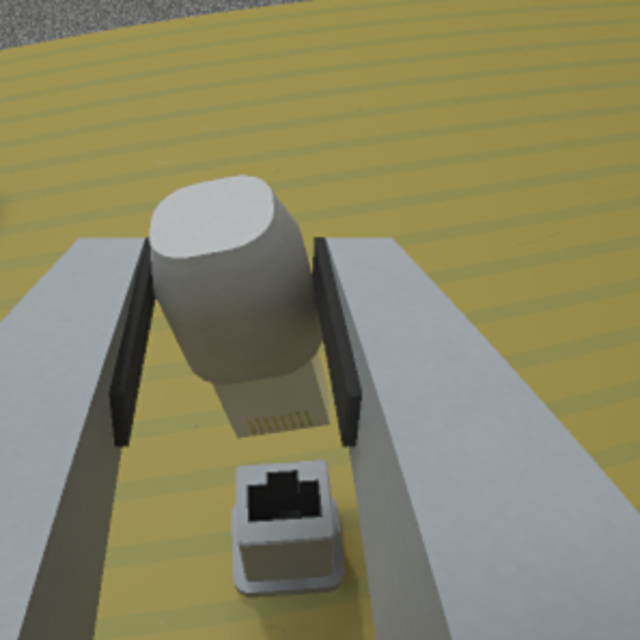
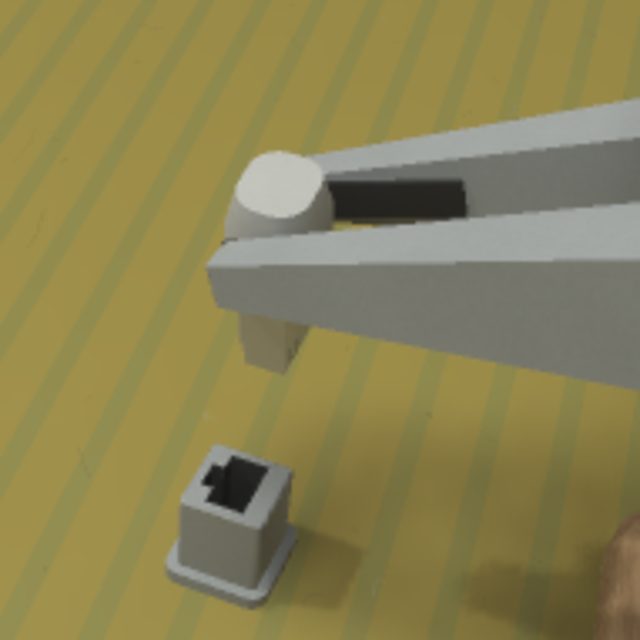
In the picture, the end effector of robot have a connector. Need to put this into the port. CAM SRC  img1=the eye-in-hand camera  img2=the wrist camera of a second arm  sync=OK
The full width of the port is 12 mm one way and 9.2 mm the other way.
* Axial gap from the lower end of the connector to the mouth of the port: 32.7 mm
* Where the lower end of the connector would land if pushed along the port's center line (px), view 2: (263, 490)
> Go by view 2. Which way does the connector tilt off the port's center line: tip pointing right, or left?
Right
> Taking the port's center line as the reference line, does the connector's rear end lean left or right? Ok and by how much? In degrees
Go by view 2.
4 degrees left
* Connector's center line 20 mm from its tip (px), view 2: (279, 251)
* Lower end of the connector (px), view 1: (282, 411)
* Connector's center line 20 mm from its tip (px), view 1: (244, 305)
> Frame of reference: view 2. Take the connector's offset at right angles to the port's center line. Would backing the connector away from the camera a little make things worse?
No
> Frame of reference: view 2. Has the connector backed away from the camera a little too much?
No
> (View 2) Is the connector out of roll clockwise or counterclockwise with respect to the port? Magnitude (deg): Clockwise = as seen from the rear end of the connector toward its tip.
2 degrees clockwise
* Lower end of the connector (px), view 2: (279, 342)
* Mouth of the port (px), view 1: (284, 501)
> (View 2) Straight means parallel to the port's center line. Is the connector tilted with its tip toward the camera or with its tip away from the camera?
It's tilted 9° with its tip away from the camera.
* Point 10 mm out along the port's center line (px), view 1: (281, 470)
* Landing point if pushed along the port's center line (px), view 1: (289, 525)
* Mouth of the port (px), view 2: (237, 484)
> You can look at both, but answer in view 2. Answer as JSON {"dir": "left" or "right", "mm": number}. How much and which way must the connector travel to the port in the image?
{"dir": "left", "mm": 4.5}
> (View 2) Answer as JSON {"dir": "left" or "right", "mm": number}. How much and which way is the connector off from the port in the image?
{"dir": "right", "mm": 4.5}
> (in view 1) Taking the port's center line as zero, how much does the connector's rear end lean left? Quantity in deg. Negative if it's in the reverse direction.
10
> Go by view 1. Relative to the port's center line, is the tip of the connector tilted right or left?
Right
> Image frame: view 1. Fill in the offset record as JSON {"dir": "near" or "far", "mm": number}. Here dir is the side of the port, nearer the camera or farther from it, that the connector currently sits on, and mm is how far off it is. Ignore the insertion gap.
{"dir": "near", "mm": 4.5}
